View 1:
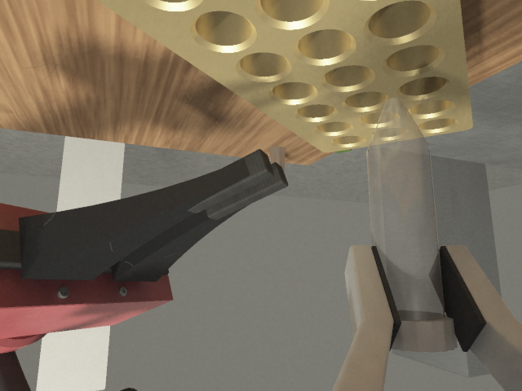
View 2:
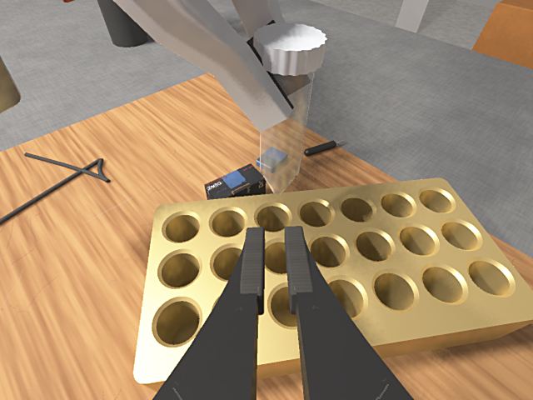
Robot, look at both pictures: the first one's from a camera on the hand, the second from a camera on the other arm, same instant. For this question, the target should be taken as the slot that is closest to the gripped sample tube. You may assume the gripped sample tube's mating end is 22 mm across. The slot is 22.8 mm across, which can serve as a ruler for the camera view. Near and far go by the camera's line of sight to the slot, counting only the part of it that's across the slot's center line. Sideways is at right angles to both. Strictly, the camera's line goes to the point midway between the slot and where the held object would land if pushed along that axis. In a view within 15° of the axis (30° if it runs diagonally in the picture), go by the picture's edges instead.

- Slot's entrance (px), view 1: x=398, y=25
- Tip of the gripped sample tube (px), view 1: x=393, y=100
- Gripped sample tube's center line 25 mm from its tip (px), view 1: x=398, y=163
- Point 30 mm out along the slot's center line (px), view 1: x=404, y=96
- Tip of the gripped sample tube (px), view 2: x=277, y=191
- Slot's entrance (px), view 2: x=272, y=216
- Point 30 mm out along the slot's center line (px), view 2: x=274, y=187
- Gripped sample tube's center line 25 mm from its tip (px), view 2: x=280, y=160
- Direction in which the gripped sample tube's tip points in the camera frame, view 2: [-0.02, 0.65, 0.76]
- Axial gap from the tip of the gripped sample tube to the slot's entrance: 30 mm
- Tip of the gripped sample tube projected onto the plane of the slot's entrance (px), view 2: x=275, y=221
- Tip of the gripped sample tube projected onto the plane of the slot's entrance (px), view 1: x=388, y=29
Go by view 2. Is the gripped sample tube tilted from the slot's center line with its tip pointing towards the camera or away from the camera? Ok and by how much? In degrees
0°
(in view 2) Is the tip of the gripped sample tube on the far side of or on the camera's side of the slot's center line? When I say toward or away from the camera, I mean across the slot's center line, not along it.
Camera's side
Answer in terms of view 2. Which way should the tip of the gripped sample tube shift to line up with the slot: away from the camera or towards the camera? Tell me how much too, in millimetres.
4 mm away
